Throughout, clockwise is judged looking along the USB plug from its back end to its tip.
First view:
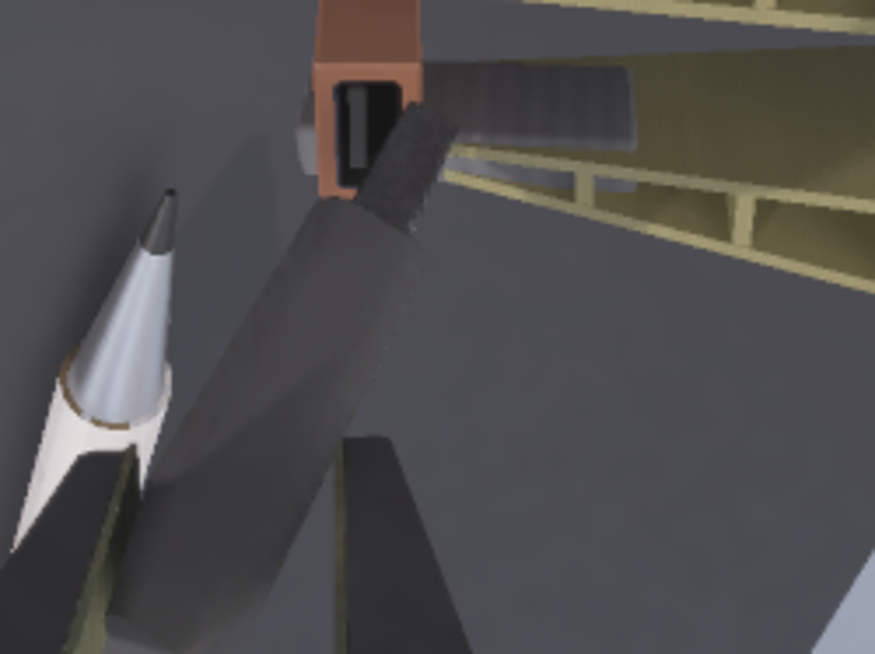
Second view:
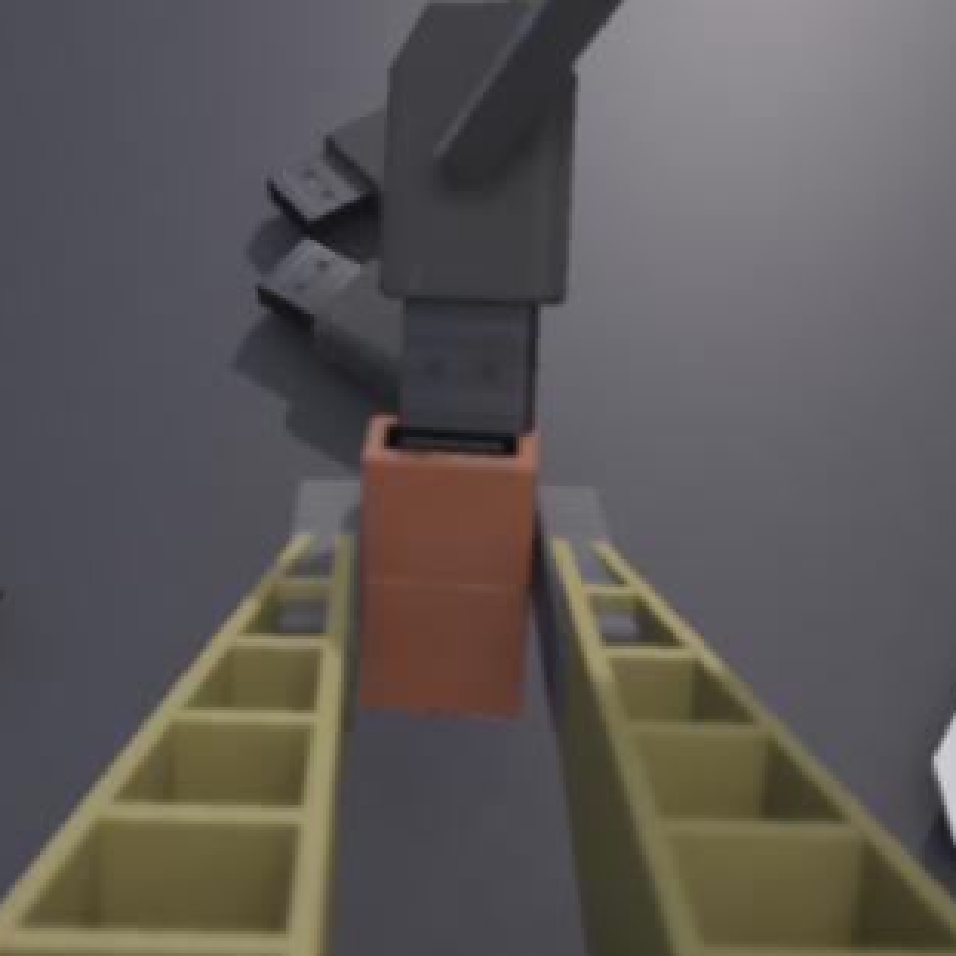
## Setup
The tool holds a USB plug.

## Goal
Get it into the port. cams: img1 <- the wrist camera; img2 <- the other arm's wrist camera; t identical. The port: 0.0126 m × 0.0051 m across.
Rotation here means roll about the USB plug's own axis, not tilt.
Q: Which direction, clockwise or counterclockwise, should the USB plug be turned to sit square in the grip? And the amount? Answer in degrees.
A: Counterclockwise, 14°
